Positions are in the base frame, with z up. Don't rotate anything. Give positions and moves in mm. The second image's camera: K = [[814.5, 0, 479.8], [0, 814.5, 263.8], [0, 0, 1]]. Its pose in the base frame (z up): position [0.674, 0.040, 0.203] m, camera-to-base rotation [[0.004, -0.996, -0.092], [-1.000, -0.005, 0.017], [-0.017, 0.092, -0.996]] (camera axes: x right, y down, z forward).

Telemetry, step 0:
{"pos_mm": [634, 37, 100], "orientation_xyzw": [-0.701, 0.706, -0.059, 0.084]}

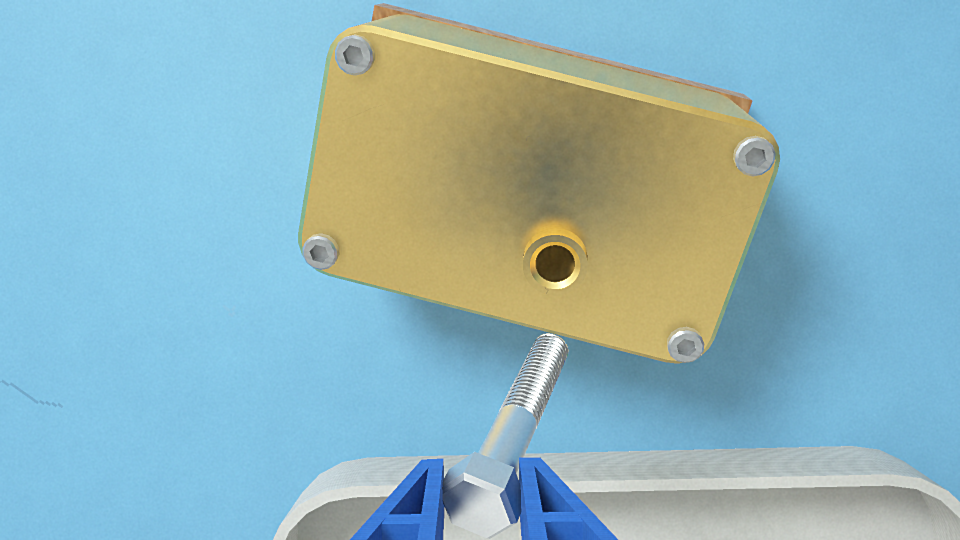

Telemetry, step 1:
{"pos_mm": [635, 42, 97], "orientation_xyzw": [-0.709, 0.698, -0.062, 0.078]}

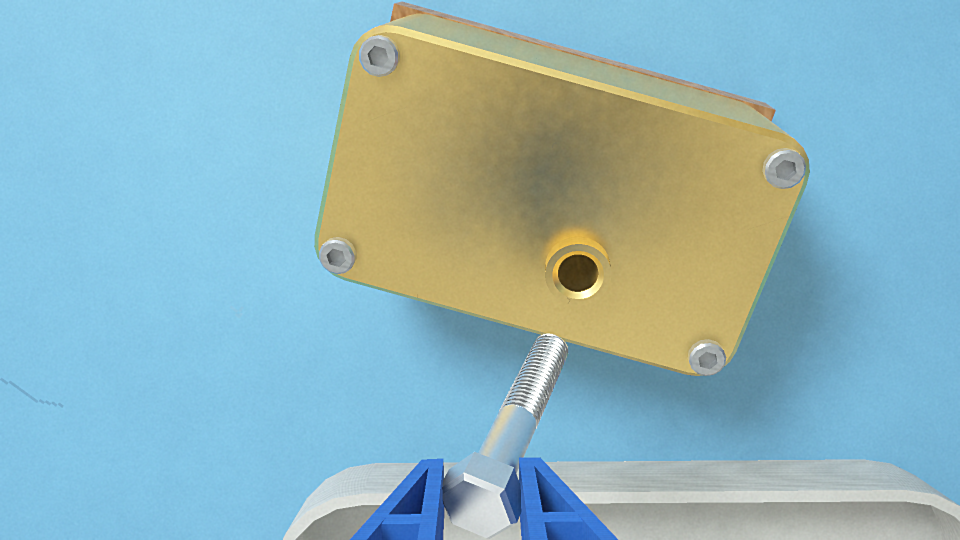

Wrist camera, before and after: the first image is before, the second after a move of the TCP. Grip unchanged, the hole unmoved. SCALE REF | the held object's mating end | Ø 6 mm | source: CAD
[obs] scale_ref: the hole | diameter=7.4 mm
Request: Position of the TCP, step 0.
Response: [634, 37, 100]
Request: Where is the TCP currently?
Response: [635, 42, 97]
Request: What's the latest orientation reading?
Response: [-0.709, 0.698, -0.062, 0.078]
